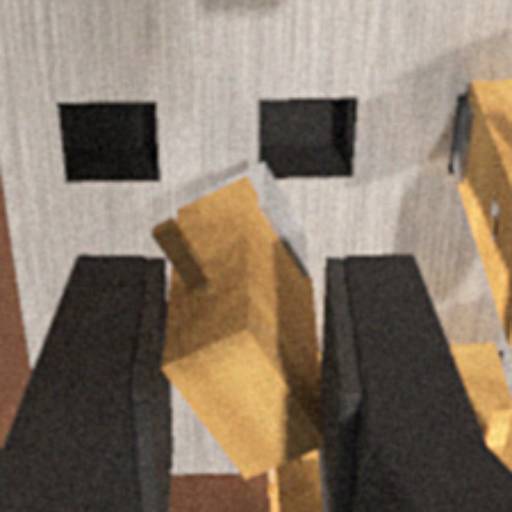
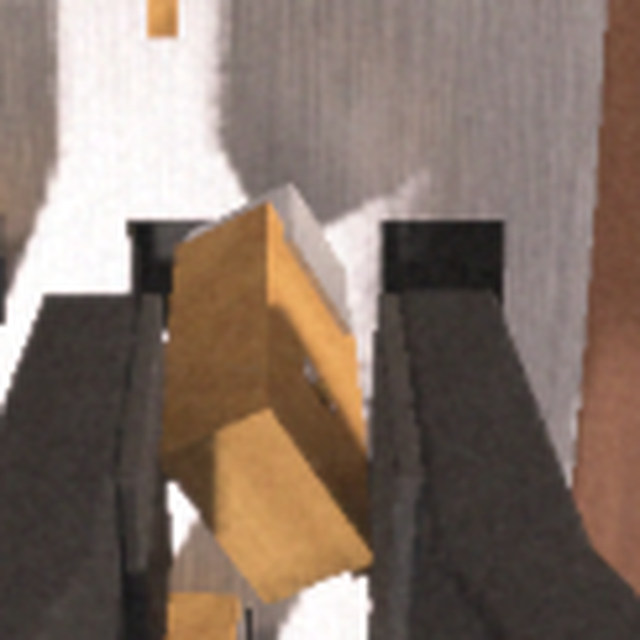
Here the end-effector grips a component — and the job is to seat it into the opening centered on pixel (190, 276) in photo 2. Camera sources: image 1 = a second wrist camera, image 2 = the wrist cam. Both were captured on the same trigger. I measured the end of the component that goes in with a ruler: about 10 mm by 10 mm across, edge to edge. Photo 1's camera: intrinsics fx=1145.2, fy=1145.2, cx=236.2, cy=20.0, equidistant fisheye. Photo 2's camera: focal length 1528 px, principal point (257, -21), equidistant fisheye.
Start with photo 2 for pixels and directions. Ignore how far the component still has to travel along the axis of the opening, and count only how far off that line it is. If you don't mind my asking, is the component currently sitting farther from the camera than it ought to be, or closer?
closer

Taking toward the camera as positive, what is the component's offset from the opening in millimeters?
7 mm

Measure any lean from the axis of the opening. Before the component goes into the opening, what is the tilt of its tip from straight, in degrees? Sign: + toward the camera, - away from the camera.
+8°

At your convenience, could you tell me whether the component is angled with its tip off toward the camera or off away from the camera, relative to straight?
Toward

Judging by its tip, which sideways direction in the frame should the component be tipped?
Right

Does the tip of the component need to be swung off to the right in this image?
Yes.

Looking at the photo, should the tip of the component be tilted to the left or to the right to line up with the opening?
To the right.

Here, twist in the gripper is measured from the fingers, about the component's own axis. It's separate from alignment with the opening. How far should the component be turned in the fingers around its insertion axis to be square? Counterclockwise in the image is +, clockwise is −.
-29°

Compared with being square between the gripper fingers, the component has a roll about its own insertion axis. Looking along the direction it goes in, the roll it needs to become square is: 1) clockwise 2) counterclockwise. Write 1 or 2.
1

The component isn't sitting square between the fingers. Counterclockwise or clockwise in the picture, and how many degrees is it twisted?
Counterclockwise, 29°

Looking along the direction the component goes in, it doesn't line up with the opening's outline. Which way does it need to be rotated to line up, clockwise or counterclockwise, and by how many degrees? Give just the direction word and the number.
clockwise 29

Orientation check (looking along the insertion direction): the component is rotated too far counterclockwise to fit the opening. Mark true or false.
True

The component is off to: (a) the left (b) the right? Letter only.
b
